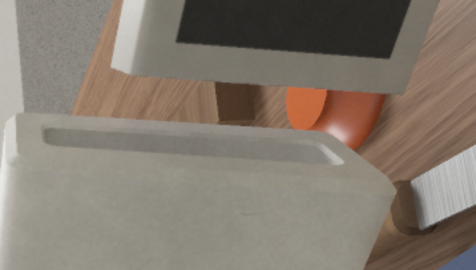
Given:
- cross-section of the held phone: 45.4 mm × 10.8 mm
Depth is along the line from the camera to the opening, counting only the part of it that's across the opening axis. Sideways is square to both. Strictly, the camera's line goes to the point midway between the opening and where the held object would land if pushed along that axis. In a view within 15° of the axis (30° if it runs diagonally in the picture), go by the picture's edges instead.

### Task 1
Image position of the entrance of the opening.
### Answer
(184, 142)
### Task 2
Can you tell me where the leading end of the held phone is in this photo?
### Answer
(255, 80)
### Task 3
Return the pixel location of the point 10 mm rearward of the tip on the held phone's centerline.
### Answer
(274, 12)
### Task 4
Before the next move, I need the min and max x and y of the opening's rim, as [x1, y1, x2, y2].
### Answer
[43, 123, 343, 164]
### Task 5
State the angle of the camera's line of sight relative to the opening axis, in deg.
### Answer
74
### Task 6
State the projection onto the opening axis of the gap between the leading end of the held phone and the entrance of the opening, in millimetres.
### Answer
10.1
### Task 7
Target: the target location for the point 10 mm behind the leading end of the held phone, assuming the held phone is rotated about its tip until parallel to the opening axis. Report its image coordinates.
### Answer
(274, 13)
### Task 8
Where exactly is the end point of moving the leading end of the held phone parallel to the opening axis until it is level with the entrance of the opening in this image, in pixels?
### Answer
(237, 142)
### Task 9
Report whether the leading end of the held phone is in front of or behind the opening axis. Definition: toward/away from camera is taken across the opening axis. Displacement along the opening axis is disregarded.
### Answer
behind
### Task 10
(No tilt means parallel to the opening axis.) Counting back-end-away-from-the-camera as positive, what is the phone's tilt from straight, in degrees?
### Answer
6 degrees
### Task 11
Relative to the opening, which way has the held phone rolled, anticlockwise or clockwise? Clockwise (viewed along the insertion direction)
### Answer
anticlockwise
